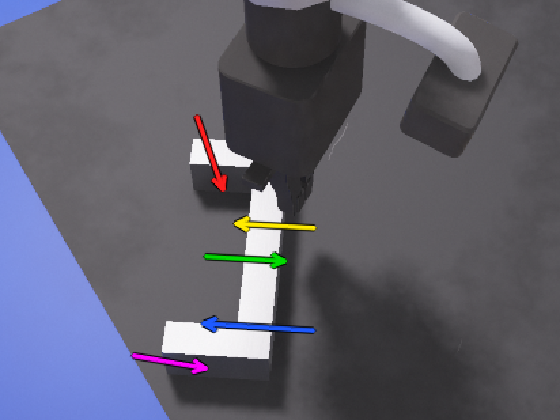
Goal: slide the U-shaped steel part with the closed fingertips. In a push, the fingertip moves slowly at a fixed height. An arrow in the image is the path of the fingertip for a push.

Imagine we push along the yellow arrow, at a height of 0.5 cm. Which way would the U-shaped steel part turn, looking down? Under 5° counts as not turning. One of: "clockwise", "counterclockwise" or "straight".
counterclockwise
